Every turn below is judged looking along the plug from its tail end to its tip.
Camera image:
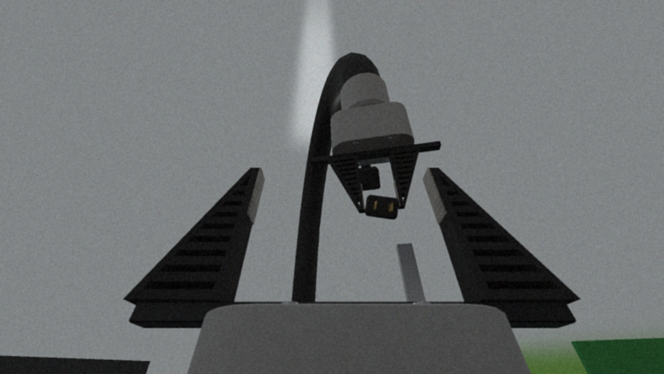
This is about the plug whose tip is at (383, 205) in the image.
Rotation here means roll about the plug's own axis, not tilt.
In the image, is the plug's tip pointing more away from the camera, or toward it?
toward
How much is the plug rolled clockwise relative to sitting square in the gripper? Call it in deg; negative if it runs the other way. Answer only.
-14
